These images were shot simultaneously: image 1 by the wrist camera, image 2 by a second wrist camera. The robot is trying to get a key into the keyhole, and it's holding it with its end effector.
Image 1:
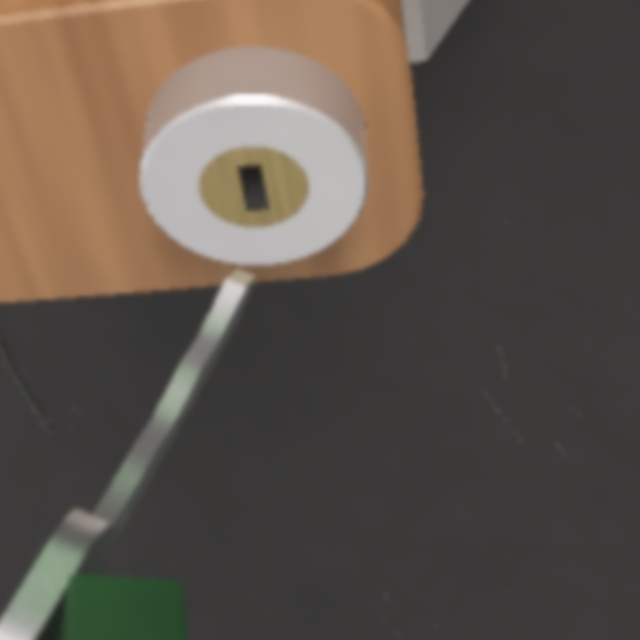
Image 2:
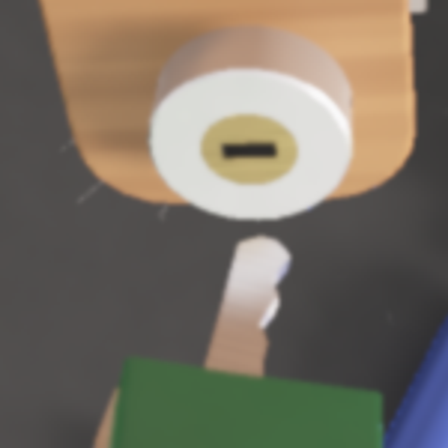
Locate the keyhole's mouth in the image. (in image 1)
x=253, y=187
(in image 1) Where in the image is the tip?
x=244, y=277
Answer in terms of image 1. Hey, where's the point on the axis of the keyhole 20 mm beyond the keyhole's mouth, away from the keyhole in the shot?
x=248, y=326
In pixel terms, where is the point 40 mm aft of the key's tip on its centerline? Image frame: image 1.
x=51, y=616
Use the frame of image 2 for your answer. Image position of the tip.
x=266, y=246
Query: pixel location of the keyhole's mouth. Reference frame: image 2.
x=249, y=150
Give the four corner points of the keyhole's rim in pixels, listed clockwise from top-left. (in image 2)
x=220, y=143, x=276, y=141, x=278, y=157, x=222, y=159
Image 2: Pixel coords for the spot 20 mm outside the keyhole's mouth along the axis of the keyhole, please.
x=237, y=272
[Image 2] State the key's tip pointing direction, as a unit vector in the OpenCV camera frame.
[0.16, -0.26, 0.95]
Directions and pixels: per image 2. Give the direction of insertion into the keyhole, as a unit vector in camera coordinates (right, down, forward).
[0.11, -0.59, 0.80]
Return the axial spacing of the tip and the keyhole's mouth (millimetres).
16 mm
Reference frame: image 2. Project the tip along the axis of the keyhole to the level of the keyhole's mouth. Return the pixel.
x=274, y=148
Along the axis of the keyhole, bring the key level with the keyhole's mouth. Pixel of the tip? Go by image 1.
x=248, y=167
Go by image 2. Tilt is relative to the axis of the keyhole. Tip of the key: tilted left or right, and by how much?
Right by 4°
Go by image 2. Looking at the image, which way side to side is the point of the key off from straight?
Right
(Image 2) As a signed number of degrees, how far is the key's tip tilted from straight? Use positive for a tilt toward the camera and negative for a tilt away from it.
-21°
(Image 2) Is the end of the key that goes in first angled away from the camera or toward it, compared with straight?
away
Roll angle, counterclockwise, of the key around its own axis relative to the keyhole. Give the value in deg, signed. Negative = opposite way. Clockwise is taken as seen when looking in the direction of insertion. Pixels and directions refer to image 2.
-17
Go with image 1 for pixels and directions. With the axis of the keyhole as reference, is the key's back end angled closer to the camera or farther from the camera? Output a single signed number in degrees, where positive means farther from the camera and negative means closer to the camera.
5
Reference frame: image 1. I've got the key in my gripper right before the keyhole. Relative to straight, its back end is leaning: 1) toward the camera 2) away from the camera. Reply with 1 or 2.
2
